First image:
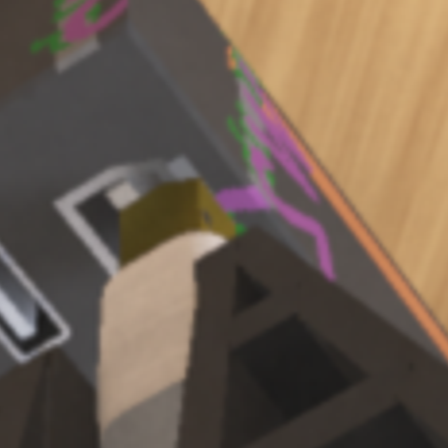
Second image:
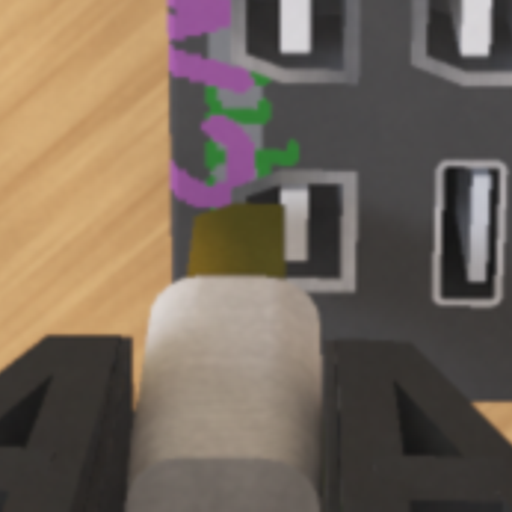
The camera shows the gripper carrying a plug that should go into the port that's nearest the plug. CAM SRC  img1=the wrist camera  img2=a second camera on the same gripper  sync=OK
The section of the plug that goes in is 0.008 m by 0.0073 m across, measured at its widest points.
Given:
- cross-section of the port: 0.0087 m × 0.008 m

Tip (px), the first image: [181, 219]
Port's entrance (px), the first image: [137, 218]
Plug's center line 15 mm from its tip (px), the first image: [183, 316]
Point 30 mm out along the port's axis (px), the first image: [139, 428]
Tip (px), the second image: [240, 246]
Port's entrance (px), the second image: [293, 230]
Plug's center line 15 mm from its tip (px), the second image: [233, 361]
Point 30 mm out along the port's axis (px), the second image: [289, 478]
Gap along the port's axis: 3.5 mm
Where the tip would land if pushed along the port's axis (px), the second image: [242, 224]
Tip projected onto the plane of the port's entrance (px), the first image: [180, 198]
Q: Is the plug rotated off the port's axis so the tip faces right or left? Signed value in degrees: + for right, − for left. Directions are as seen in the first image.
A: 1
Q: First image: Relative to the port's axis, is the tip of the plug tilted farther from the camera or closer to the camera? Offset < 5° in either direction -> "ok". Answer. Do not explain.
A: ok
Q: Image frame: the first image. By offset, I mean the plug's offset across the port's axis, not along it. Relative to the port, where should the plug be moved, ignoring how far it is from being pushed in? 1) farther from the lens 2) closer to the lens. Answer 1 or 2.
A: 1
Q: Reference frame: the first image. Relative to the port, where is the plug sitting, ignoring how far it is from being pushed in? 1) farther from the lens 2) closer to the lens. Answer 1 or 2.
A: 2
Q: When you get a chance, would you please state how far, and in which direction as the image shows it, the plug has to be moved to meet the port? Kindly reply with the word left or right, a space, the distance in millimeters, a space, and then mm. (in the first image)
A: left 3.9 mm
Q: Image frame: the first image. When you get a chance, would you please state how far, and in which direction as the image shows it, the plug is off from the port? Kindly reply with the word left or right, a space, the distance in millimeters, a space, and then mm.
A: right 3.9 mm
